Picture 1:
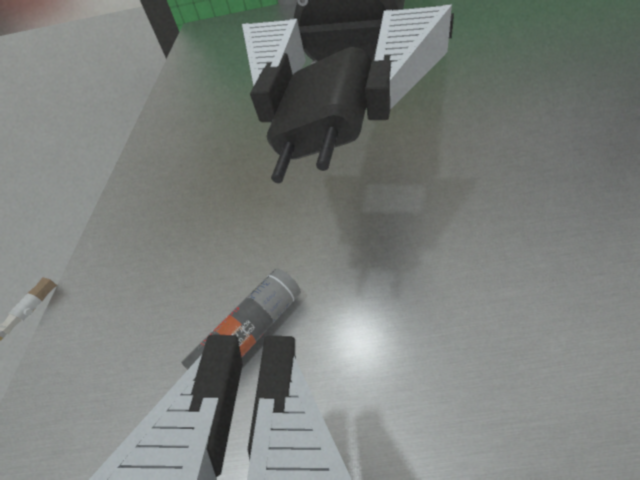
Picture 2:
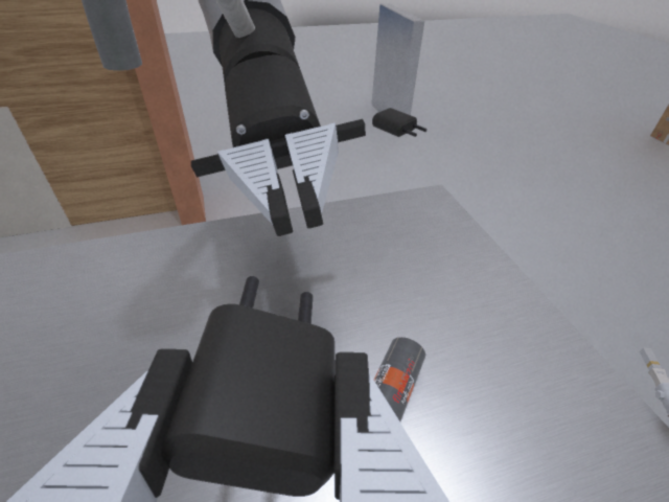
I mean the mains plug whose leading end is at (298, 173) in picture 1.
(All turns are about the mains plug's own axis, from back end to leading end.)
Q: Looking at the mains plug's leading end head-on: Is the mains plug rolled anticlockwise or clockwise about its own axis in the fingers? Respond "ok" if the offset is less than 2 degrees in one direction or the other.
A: Anticlockwise
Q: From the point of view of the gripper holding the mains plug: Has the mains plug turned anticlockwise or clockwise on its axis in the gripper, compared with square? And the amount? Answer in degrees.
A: Clockwise, 20 degrees
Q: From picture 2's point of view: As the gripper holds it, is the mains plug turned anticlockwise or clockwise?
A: Clockwise
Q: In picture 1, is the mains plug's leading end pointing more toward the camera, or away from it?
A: Toward
